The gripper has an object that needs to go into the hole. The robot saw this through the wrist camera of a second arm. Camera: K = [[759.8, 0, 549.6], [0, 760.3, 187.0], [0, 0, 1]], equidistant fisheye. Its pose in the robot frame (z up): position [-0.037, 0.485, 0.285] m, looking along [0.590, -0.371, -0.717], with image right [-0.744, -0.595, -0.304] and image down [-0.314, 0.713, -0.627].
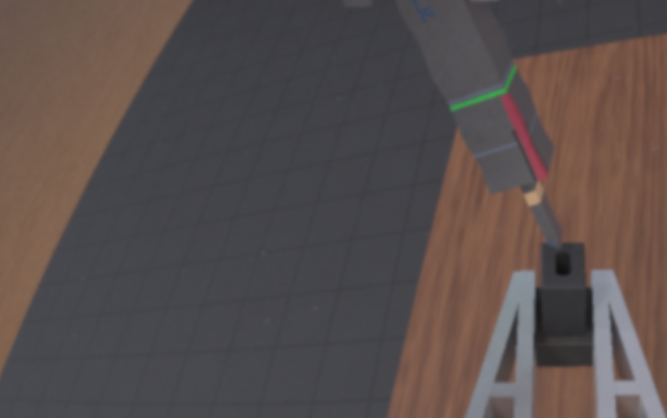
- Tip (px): (558, 244)
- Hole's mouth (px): (563, 263)
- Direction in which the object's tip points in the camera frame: [0.38, 0.82, 0.44]
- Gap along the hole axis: 3.4 mm
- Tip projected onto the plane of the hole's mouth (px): (558, 257)
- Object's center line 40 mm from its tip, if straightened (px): (553, 42)
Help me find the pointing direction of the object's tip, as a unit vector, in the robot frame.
[-0.28, 0.19, -0.94]
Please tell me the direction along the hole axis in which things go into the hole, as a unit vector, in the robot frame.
[0.21, 0.19, -0.96]
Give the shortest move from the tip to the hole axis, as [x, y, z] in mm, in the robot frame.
[-1.4, 0.6, -0.2]
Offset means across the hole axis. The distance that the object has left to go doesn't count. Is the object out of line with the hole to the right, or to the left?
left
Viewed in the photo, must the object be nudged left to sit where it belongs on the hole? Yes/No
No
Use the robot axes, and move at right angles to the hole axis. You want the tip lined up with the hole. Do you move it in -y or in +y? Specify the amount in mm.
+y, 0.6 mm
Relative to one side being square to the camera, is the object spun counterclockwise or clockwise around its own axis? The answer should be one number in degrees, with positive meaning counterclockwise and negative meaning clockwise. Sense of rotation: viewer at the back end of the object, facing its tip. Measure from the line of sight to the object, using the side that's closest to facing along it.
-20.7
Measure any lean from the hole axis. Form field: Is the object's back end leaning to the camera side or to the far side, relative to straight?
The back end leans 19.8° to the far side.
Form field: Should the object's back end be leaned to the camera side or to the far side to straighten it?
The back end should be leaned 19.8° to the camera side.
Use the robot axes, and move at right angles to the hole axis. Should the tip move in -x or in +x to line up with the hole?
-x
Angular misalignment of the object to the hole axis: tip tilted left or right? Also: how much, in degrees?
Right, 20.7°
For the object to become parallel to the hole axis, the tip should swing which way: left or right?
Left
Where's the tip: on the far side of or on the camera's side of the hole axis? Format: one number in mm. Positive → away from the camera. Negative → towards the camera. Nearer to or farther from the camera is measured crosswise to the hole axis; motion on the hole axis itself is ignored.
+1.3
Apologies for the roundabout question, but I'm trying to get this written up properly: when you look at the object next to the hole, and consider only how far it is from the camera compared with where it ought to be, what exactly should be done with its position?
Move it closer to the camera
